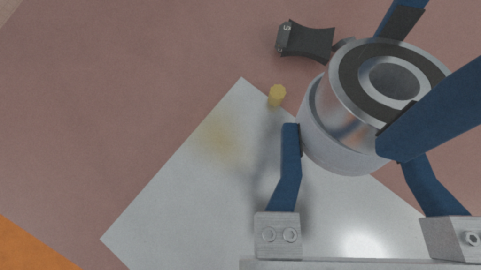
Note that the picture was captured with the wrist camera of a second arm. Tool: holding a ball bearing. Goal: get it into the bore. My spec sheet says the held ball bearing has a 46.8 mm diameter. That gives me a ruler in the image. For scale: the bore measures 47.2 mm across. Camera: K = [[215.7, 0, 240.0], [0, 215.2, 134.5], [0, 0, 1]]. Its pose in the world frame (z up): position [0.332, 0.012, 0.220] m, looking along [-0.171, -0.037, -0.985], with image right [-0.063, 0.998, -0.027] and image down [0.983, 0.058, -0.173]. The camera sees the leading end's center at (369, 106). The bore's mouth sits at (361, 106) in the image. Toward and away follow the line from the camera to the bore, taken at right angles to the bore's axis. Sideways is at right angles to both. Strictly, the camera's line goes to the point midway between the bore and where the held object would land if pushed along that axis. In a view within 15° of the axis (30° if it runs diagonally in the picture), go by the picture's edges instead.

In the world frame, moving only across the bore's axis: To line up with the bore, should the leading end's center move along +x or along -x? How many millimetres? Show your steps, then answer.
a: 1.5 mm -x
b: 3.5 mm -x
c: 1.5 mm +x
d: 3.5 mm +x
Move right ≈ -2.8 mm, along [0.60, 0.77, 0.21]
Move to the far side ≈ 2.5 mm, along [-0.72, 0.63, -0.29]
x: -2.8 × 0.6 + 2.5 × -0.72 = -3.5 mm
Answer: b

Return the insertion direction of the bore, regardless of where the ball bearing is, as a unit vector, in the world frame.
[0.36, -0.02, -0.93]

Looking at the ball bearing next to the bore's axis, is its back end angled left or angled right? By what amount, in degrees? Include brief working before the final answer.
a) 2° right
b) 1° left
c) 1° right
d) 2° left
Leading end at (369, 106)
10 mm back along its center line: (383, 91)
If it were straight, that would be at (383, 90)
The difference has a component of 1.0 px right
At about 2.8 px/mm, that's 1.0 / 2.8 = 0.4 mm
Its back end leans asin(0.4 / 10) = 2° that way, so its leading end points left
Answer: a

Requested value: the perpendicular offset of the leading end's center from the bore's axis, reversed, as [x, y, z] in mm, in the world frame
[-3.5, -0.6, -1.3]

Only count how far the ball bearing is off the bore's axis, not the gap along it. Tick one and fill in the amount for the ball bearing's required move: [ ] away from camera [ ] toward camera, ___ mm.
Away from camera, 2.5 mm

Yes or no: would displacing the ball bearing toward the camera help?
No

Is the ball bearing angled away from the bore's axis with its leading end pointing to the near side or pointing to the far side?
Far side

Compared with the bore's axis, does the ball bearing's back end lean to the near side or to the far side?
Near side

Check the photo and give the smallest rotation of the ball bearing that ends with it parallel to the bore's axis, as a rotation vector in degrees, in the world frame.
[0, -4, 0]
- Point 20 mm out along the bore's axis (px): (387, 72)
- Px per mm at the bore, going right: 2.3
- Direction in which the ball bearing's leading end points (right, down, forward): [-0.01, 0.46, 0.89]
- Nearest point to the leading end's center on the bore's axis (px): (366, 99)
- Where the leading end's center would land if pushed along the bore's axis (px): (364, 112)
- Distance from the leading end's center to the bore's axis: 3.8 mm
